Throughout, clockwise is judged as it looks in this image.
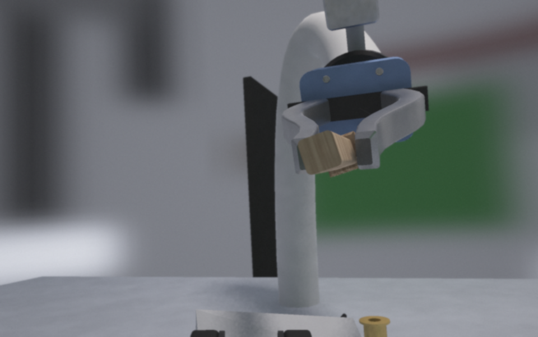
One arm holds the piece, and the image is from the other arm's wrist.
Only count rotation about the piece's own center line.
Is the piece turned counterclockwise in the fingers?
yes
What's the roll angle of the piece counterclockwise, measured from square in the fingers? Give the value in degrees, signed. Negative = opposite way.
14.1
